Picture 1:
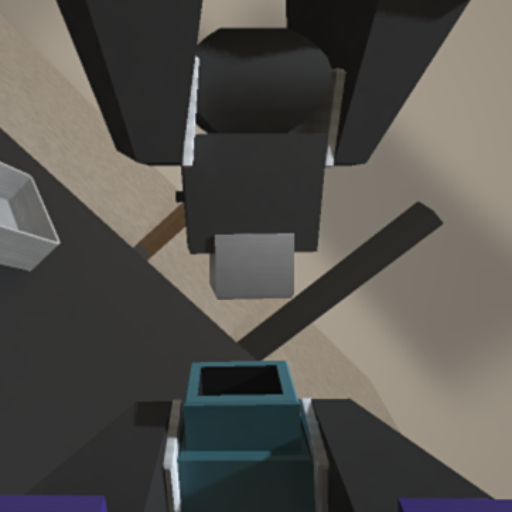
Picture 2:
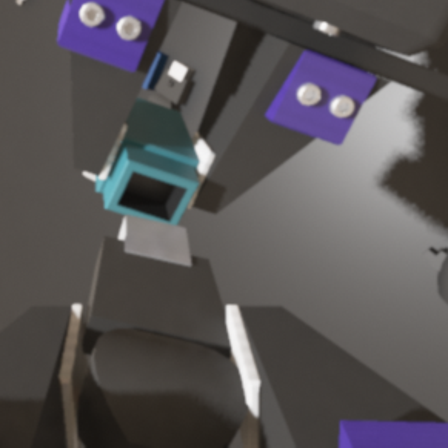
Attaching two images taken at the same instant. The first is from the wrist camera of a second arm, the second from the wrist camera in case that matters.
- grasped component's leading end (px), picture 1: (249, 292)
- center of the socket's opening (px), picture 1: (239, 379)
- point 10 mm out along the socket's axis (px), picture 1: (235, 323)
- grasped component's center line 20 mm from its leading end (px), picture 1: (249, 171)
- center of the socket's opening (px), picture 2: (151, 197)
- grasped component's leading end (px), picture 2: (150, 236)
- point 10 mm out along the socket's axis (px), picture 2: (157, 224)
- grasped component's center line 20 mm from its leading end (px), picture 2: (154, 319)
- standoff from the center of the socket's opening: 1.55 cm
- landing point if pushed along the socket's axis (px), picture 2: (142, 192)
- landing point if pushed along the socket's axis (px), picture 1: (254, 380)
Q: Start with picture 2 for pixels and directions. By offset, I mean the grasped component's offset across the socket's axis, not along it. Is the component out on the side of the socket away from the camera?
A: No
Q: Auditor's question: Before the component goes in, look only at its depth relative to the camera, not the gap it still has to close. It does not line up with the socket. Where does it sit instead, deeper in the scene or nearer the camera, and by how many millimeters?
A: Nearer the camera, 1.7 mm
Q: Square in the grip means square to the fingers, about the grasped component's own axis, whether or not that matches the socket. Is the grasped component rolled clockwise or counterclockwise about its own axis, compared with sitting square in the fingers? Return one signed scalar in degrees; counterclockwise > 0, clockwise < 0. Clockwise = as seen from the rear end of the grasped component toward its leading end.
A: -17
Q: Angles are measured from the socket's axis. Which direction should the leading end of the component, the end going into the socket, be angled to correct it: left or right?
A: left
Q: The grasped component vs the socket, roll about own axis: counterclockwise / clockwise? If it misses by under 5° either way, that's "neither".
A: counterclockwise
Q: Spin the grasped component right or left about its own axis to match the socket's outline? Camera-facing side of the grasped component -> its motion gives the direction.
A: right
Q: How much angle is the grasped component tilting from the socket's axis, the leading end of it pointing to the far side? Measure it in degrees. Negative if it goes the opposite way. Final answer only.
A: -1
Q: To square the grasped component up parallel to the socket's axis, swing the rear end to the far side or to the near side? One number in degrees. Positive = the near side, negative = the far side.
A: 1
